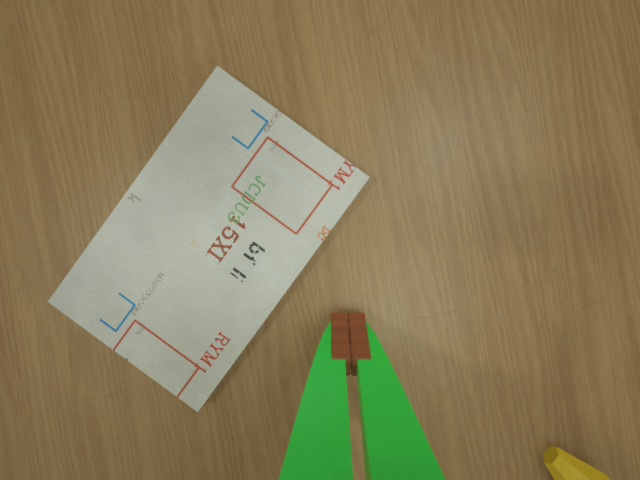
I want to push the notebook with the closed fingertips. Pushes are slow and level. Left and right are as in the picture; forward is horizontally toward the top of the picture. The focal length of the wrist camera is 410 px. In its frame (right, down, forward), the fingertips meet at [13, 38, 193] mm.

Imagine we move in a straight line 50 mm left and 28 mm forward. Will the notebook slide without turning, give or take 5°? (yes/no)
yes
